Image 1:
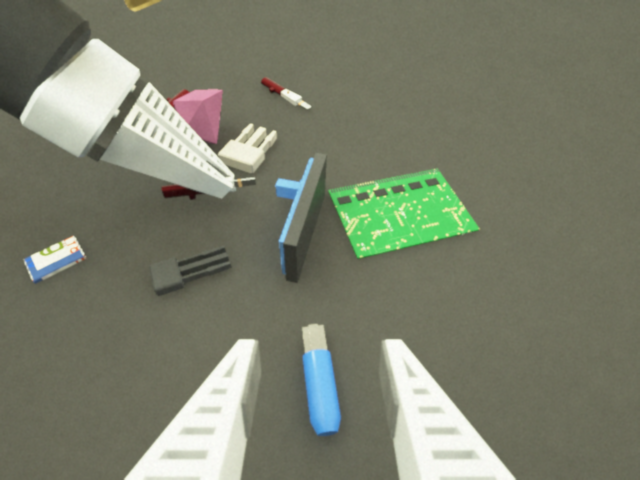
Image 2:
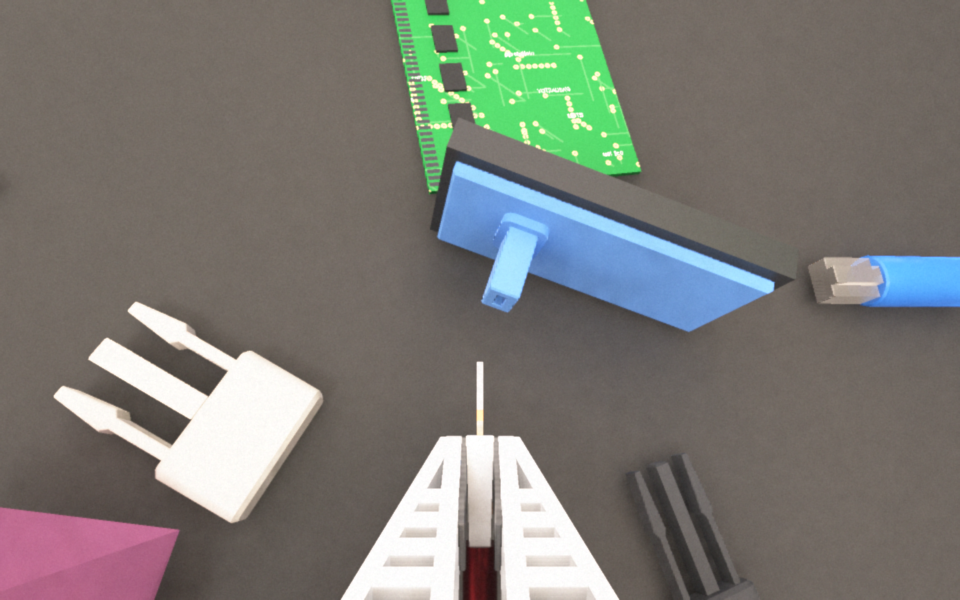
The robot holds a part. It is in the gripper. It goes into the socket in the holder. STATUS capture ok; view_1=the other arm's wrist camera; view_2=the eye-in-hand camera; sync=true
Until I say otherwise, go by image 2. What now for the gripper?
Swing the part's rear end 18° left and 7° closer to the camera, pivoting on its tip. Turn it 9° clockwise, as seen from its rear end. Shift the part 2 mm farther from the camera. Then slide it straight in.
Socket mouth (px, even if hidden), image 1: (277, 187)
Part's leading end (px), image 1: (255, 181)
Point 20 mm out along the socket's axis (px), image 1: (248, 182)
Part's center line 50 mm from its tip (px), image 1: (181, 190)
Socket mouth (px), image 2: (499, 301)
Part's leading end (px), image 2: (479, 363)
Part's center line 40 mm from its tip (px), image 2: (479, 576)
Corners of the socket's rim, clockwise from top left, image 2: (497, 295), (506, 298), (500, 306), (492, 303)
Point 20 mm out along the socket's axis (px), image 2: (471, 387)
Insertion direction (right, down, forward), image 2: [0.30, -0.89, 0.35]
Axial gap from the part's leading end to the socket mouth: 15 mm
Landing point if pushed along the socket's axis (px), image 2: (501, 298)
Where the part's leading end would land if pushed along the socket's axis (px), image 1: (277, 185)
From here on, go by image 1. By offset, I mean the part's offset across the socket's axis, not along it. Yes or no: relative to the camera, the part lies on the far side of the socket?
No
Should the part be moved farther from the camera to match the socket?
Yes
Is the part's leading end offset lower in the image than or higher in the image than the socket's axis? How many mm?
Higher, 1 mm
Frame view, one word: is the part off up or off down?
up
